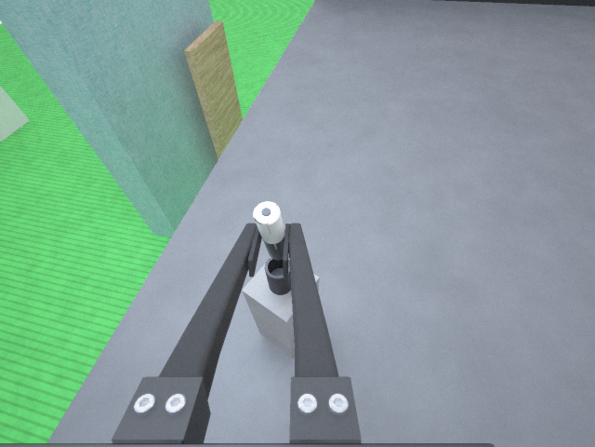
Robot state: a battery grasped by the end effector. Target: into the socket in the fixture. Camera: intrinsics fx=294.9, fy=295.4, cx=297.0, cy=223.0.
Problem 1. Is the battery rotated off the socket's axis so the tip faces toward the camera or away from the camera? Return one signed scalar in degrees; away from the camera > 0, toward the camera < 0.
9
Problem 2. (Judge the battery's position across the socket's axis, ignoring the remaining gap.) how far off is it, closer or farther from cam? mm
closer, 4.5 mm
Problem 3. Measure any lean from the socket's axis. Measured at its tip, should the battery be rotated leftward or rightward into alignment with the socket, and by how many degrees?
Leftward, 4°
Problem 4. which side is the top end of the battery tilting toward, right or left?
left
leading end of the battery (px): (278, 250)
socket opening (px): (278, 266)
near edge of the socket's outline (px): (279, 275)
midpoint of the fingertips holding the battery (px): (273, 230)
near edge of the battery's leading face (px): (280, 260)
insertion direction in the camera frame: [0.03, 0.61, 0.79]
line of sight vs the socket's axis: 30°
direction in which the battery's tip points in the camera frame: [0.07, 0.47, 0.88]
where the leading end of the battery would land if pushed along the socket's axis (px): (282, 271)
